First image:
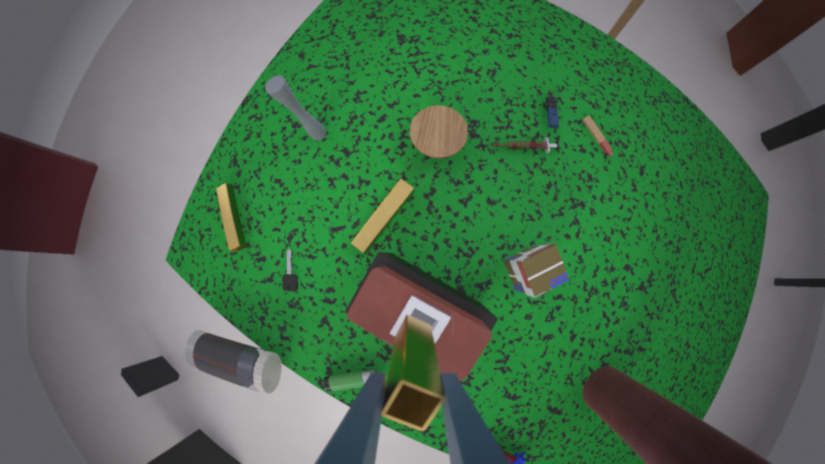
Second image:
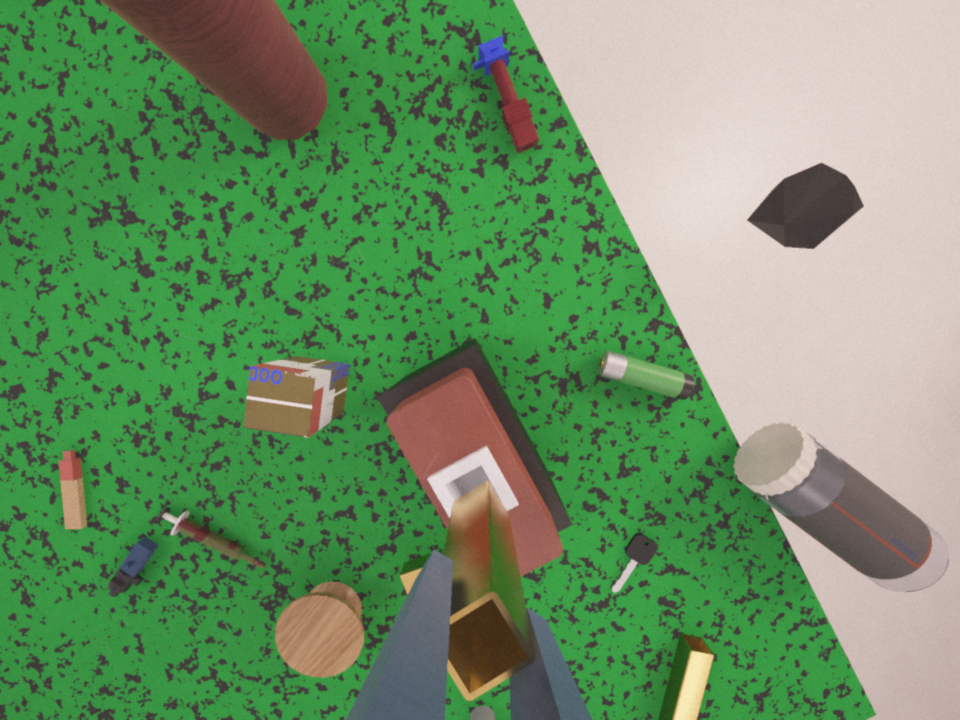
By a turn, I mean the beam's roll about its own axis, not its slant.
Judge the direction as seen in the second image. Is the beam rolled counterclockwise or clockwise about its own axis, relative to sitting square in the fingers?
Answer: Clockwise
